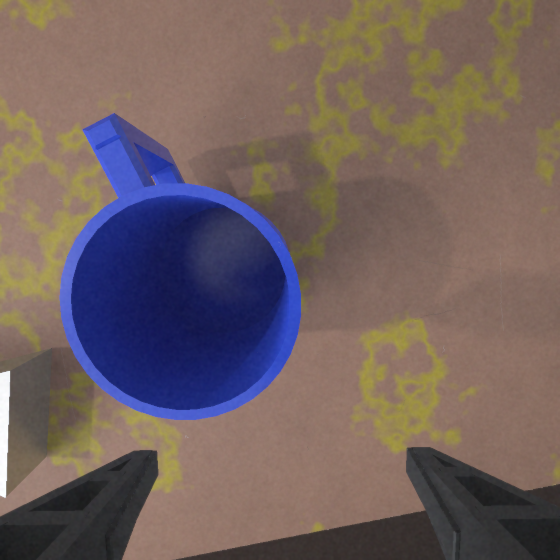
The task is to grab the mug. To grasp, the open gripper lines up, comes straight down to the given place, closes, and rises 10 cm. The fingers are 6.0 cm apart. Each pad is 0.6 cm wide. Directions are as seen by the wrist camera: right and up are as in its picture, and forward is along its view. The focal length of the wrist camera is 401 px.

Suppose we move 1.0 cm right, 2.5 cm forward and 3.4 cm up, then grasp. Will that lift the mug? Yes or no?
No
